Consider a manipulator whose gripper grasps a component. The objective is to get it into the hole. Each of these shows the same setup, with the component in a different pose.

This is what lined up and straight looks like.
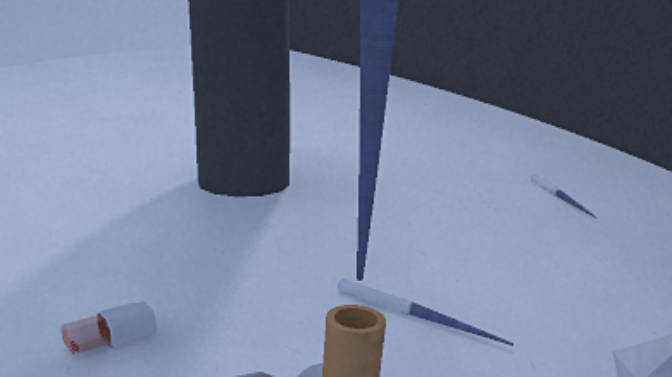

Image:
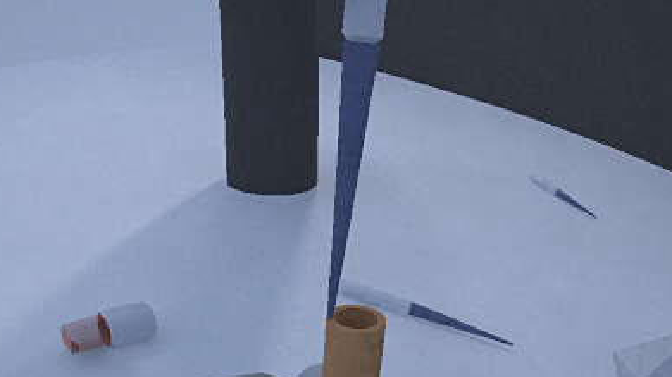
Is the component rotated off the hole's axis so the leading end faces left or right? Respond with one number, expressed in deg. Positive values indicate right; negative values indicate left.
-3

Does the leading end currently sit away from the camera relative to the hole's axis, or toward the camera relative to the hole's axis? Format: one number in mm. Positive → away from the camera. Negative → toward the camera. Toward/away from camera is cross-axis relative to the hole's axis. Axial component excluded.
-1

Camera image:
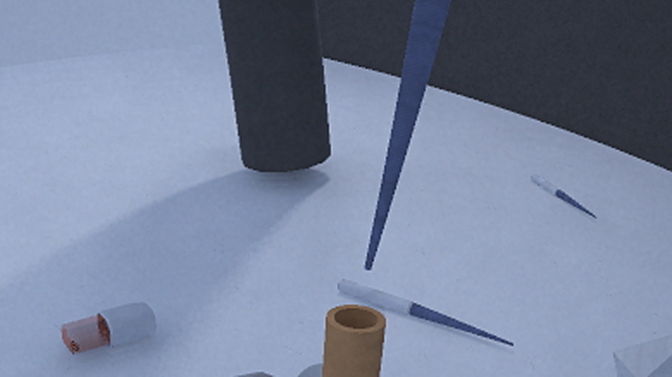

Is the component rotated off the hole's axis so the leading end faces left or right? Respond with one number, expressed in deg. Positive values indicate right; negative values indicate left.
-9

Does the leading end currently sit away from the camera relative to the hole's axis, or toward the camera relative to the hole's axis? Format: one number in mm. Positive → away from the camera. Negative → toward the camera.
-3
